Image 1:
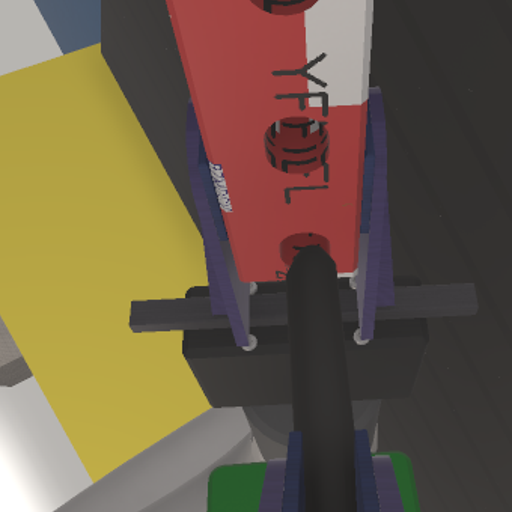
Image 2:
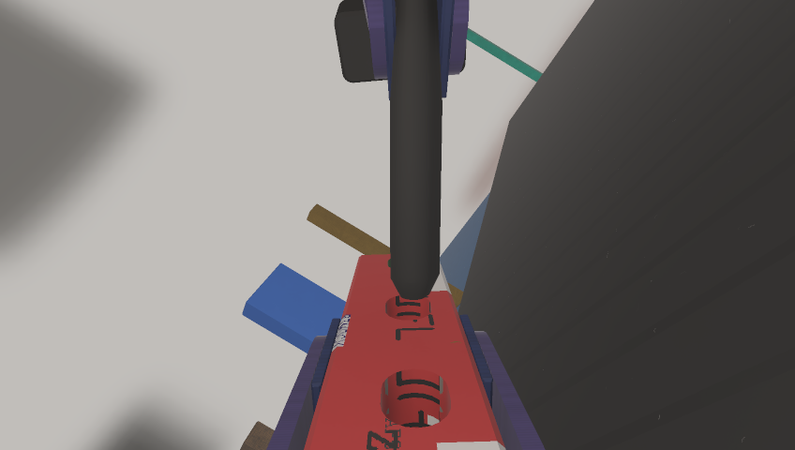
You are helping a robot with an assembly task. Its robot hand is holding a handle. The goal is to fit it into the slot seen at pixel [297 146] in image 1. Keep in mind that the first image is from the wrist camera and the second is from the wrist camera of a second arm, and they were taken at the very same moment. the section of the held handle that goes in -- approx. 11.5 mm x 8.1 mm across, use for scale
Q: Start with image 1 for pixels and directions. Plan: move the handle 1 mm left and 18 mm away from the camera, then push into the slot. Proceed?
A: Not yet. That move goes the wrong way. Swing the handle's back end 5° away from the camera, pivoting on its leading end. Twist it 29° counterclockwise, as seen from its back end. Move the handle 1 mm left and 18 mm towards the camera. Then guide it straight in.
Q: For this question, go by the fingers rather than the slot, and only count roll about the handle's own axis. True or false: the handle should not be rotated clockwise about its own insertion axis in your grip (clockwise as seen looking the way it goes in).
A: True
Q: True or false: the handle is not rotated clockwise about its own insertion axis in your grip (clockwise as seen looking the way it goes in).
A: False
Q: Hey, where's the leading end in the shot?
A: (309, 255)
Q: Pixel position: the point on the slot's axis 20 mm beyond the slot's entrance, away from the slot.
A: (300, 242)
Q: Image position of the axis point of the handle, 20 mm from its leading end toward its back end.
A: (316, 347)
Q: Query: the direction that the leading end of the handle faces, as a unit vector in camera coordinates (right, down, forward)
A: [-0.08, -0.83, 0.56]
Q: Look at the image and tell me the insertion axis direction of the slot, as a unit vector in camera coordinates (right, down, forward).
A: [-0.05, -0.87, 0.49]
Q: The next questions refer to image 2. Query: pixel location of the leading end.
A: (415, 294)
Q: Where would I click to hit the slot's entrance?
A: (408, 306)
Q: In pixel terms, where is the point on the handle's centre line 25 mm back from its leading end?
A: (416, 166)
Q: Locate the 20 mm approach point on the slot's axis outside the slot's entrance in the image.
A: (406, 228)
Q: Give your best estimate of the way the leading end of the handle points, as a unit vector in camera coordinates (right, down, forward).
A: [0.00, 0.99, 0.15]
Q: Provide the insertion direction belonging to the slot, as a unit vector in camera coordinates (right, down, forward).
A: [0.03, 0.97, 0.23]
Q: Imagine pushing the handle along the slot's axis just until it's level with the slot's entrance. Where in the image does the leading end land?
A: (416, 345)
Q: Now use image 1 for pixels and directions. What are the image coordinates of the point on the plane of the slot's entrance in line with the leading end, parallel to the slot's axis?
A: (306, 209)
